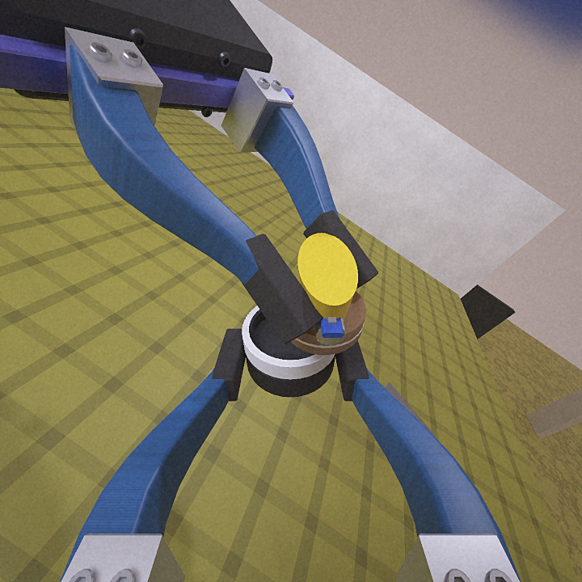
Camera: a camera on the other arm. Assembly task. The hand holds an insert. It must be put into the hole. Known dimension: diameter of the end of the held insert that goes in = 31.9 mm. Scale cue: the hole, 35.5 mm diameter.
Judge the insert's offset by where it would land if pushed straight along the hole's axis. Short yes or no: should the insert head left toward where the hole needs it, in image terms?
Yes
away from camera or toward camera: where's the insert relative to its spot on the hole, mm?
toward camera, 8.7 mm
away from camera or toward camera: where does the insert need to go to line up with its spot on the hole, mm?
away from camera, 8.7 mm
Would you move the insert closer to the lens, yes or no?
No
